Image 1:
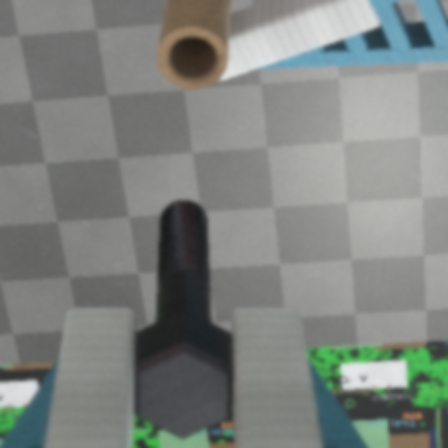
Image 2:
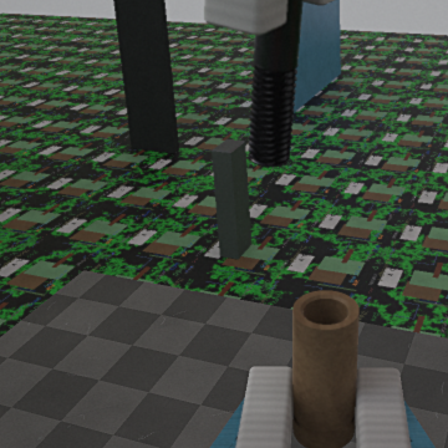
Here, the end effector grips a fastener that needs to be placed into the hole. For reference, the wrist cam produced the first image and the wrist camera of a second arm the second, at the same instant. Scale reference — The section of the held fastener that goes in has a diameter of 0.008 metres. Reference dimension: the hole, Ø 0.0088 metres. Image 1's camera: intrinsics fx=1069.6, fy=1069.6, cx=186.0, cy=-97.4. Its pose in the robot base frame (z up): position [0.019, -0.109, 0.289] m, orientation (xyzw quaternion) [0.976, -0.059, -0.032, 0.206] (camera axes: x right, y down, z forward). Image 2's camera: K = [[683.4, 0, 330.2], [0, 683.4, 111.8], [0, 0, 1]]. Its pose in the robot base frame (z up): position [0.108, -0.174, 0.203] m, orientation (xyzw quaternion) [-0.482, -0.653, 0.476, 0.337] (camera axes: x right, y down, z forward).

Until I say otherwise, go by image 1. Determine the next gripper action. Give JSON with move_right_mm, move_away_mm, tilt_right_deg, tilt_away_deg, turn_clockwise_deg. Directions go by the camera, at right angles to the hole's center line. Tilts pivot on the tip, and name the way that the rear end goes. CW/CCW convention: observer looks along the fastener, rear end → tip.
{"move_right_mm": -1.0, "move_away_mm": -12.3, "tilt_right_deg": -3, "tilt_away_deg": 7, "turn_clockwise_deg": 0}
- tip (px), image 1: (183, 220)
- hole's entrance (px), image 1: (192, 58)
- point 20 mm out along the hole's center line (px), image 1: (186, 121)
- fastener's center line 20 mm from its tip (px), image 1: (183, 298)
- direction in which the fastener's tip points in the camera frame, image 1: [0.00, -0.26, 0.96]
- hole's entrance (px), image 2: (326, 309)
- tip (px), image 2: (268, 158)
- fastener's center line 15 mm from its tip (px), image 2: (274, 83)
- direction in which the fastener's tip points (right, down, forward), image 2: [-0.10, 0.91, 0.41]
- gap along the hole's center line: 29 mm
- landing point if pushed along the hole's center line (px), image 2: (270, 292)
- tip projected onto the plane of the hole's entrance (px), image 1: (192, 117)
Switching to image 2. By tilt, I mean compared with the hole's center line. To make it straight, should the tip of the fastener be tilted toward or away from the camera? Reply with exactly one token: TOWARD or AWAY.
TOWARD
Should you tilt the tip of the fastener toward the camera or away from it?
toward
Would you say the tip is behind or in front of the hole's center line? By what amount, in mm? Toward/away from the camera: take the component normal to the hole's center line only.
6 mm behind
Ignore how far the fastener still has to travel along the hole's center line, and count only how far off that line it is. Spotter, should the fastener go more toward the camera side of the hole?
Yes
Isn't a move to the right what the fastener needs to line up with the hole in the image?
Yes
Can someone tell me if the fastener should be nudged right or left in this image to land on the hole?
It should be nudged right.
